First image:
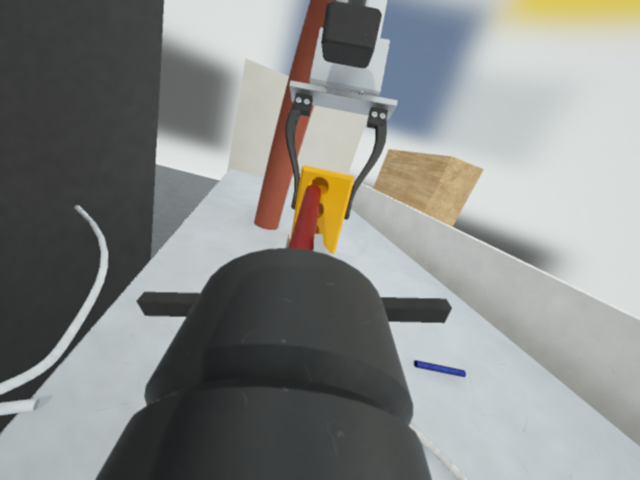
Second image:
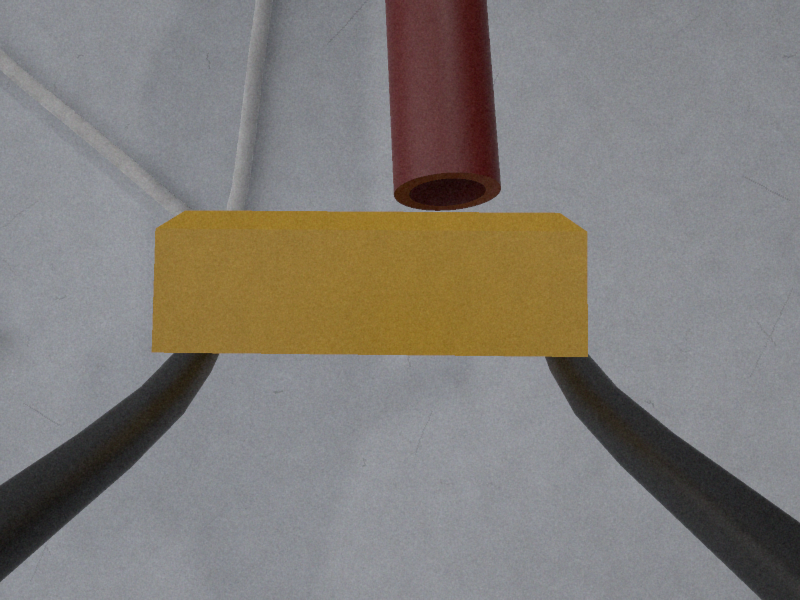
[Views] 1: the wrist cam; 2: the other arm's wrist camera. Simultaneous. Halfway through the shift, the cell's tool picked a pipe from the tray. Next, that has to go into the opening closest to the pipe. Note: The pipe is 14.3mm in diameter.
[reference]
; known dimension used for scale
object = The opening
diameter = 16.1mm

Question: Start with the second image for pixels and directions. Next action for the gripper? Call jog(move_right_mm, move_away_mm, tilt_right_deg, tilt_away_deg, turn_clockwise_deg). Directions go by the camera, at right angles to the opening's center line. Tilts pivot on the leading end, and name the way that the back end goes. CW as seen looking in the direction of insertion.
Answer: jog(-3.8, -4.7, 3, -9, 0)
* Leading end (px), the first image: (313, 192)
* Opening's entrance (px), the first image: (319, 186)
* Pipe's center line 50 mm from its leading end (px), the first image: (307, 218)
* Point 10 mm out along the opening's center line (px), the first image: (318, 189)
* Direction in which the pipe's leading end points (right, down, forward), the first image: [0.08, -0.55, 0.83]
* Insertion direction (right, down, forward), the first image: [0.10, -0.40, 0.91]
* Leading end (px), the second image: (447, 192)
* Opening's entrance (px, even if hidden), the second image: (417, 227)
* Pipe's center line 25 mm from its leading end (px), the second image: (437, 24)
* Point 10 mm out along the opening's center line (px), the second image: (418, 149)
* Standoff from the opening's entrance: 5.4 mm
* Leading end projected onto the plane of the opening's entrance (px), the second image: (447, 233)
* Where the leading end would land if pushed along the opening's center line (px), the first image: (313, 191)
